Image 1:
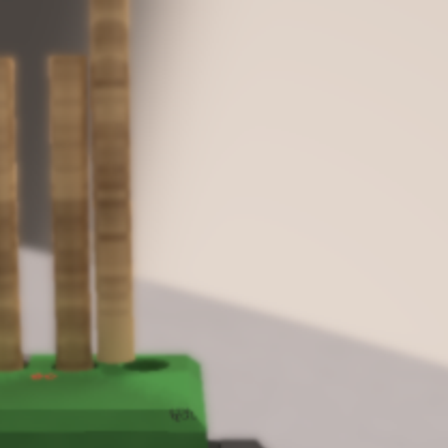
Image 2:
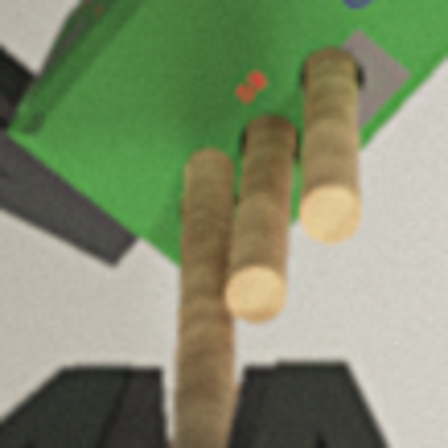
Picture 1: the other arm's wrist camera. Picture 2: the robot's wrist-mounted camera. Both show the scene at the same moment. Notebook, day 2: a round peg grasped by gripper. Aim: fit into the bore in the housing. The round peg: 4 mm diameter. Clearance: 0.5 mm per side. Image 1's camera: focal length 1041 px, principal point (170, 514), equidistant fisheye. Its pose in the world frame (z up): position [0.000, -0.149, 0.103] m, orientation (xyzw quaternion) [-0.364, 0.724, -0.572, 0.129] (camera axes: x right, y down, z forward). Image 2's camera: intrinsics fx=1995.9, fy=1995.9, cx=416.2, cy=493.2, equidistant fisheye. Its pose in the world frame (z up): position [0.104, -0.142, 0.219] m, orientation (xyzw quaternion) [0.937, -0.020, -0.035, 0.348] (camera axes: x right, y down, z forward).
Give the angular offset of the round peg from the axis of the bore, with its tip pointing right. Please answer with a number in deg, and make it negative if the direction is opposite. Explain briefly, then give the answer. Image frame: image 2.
Tip at (210, 172)
30 mm back along its center line: (206, 324)
If it were straight, that would be at (184, 314)
The difference has a component of 23.3 px right
At about 14.9 px/mm, that's 23.3 / 14.9 = 1.6 mm
Its back end leans asin(1.6 / 30) = 3° that way, so its tip points left
Answer: -3
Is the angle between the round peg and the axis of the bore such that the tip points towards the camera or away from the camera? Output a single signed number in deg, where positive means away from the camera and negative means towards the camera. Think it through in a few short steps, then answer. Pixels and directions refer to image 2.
If it were straight, the round peg would be seen about 19° from end-on
It's seen about 20° from end-on
Its back end leans 20 - 19 = 1° away from the camera, so its tip points towards the camera
Answer: -1
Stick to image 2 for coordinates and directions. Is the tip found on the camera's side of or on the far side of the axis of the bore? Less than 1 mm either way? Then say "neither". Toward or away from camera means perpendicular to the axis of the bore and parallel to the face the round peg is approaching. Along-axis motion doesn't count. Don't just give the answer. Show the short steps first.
Image 2: tip at (210, 172), bore at (211, 210)
Image 1: tip at (116, 358), bore at (144, 364)
Let g be the gap along the axis, d the offset away from image 2's camera, and s the offset to the right in image 2
s ≈ -0.6 mm
In image 2 it looks -3.1 mm out along the axis: 0.34 g + 0.94 d + 0.01 s = -3.1
In image 1 it looks 0.6 mm out along the axis: 0.96 g + 0.13 d + 0.23 s = 0.6
Solving: g = 1.3 mm, d = -3.8 mm
Answer: camera's side
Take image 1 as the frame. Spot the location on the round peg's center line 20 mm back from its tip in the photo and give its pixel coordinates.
(111, 165)
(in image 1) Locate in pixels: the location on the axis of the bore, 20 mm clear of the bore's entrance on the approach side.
(143, 176)
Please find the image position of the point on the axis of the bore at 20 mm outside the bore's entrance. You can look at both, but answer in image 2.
(196, 302)
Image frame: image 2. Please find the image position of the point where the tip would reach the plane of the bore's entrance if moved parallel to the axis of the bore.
(210, 167)
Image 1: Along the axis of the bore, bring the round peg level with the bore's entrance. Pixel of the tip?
(116, 370)
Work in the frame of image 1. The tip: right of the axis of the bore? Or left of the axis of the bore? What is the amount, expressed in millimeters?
3.0 mm left
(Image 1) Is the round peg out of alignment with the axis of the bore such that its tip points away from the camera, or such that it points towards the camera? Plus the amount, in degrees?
3° towards
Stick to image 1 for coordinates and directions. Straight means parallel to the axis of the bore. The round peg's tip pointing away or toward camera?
toward
